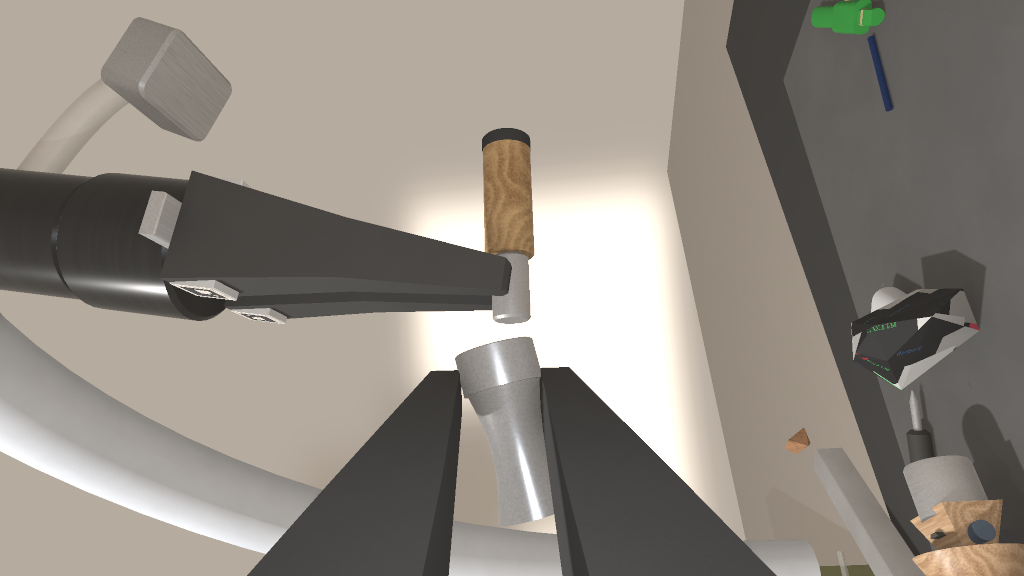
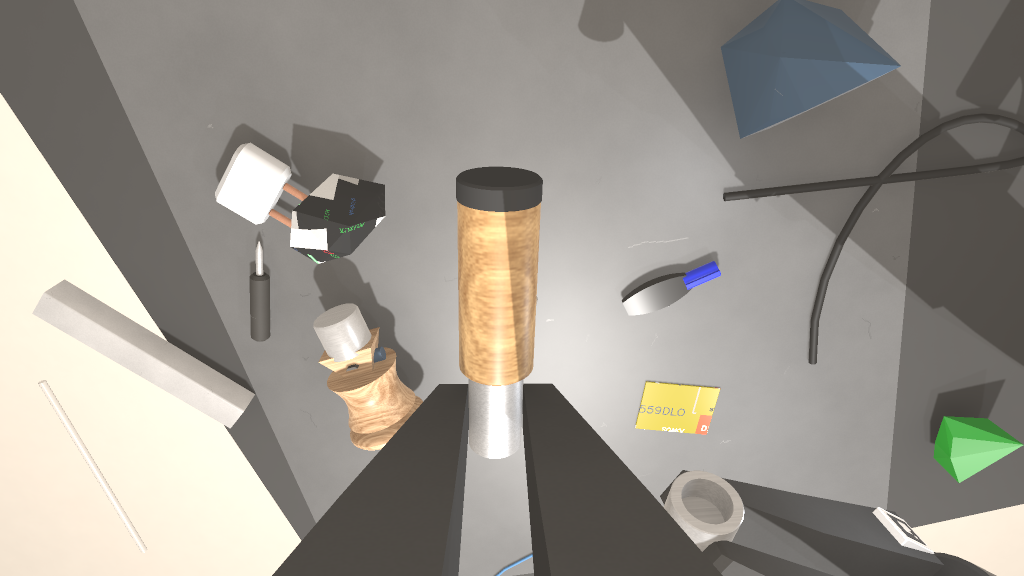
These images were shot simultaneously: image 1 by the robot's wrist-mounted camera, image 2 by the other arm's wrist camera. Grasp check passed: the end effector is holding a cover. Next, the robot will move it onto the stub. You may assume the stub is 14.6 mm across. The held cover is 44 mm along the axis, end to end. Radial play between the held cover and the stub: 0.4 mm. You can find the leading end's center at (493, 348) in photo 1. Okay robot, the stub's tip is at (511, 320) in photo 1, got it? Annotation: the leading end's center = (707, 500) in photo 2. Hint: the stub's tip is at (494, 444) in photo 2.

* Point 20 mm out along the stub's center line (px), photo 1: (513, 373)
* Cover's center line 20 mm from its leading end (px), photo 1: (512, 420)
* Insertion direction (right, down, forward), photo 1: [-0.03, -0.97, 0.26]
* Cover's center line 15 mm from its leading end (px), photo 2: (694, 528)
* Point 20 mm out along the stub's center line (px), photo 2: (494, 498)
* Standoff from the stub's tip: 21 mm
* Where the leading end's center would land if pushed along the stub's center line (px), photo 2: (718, 444)
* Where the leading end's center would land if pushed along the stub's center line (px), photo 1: (492, 274)

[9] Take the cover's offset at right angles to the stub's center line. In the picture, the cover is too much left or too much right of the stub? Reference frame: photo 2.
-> Too much right

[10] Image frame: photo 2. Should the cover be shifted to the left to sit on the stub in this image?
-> Yes

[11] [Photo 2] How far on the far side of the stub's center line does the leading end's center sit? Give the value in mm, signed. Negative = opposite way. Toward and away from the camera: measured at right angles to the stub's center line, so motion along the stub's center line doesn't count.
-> 15

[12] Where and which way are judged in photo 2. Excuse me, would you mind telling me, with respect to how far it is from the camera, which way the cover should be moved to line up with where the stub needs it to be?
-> Nearer the camera

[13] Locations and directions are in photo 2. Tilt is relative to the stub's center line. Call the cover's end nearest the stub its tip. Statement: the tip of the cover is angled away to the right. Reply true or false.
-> true

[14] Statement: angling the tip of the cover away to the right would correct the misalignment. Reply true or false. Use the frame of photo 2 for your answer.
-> false

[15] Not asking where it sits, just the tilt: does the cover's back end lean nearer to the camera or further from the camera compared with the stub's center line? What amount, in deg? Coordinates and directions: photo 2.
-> Further, 12°
